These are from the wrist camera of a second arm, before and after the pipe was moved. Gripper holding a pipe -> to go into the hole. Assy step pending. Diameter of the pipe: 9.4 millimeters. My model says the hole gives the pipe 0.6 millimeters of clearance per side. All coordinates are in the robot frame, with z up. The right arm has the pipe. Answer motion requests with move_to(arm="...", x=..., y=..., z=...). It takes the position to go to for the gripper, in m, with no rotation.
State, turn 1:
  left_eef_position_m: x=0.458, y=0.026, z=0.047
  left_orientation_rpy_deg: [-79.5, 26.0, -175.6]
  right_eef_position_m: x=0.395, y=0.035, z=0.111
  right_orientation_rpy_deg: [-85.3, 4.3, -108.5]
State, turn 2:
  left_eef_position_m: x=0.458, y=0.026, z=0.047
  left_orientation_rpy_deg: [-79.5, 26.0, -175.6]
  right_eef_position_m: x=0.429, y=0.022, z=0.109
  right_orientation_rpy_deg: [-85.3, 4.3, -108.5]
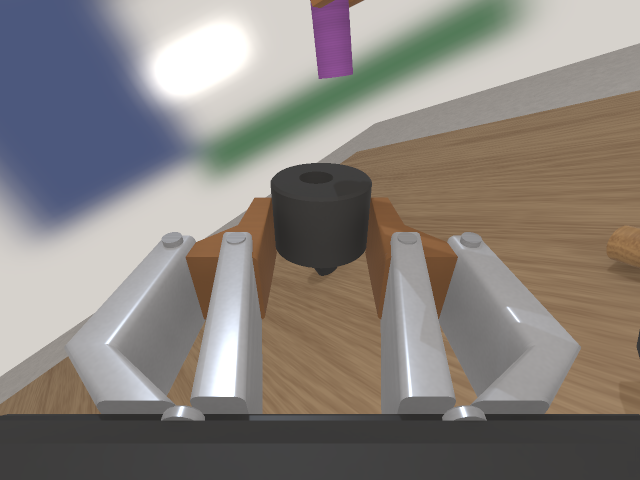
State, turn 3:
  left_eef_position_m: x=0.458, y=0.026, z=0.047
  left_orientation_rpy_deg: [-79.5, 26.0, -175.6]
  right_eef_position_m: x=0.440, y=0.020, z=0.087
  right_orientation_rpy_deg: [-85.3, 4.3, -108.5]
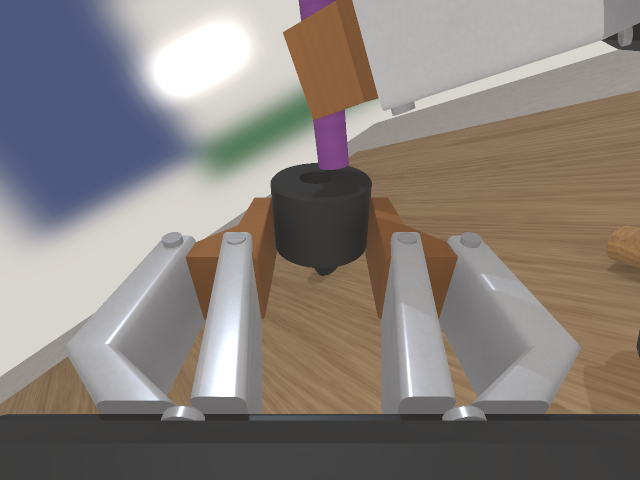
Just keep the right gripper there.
move_to(arm="right", x=0.440, y=0.020, z=0.087)
